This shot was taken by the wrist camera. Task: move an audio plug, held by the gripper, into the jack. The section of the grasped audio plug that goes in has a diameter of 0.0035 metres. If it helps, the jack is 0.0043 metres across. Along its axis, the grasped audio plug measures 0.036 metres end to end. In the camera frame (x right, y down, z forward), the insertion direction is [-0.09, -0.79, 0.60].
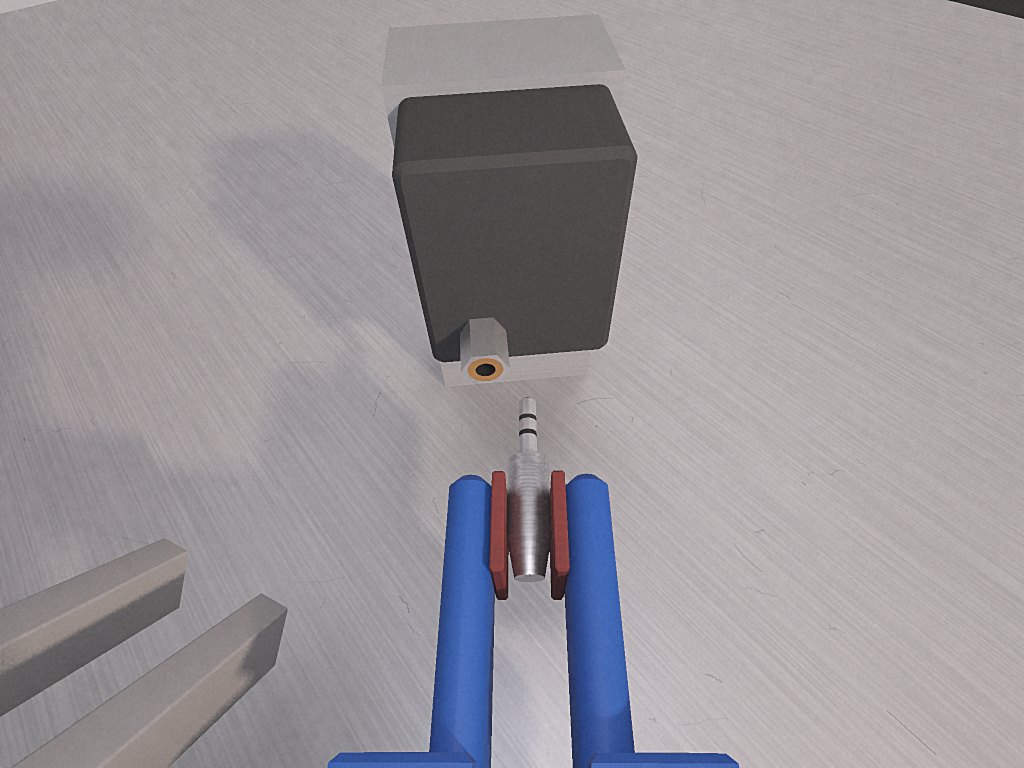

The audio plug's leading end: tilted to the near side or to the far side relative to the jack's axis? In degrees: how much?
3.3° to the near side

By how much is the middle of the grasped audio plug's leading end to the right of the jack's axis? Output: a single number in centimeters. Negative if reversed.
0.8

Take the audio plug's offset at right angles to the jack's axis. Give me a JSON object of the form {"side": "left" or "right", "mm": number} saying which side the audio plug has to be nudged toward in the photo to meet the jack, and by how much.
{"side": "left", "mm": 8}

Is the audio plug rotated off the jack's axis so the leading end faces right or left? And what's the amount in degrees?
5.3° right

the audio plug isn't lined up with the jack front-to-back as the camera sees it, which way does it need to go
forward, toward the camera

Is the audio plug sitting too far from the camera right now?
Yes
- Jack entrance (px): x=485, y=369
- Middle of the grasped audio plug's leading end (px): x=527, y=400
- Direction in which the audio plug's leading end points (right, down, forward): [0.00, -0.83, 0.56]
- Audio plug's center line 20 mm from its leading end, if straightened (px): x=538, y=487
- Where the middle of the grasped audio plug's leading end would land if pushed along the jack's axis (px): x=523, y=372
